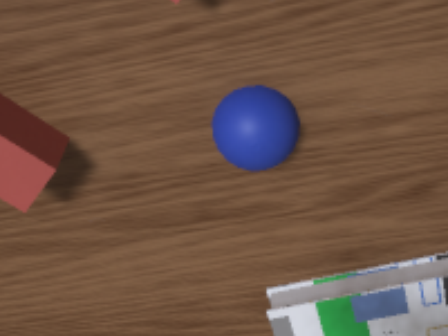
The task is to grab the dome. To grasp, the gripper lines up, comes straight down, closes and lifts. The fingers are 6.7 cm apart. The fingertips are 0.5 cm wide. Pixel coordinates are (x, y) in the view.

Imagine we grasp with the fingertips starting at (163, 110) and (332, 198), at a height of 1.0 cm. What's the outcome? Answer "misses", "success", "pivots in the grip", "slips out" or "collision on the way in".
slips out
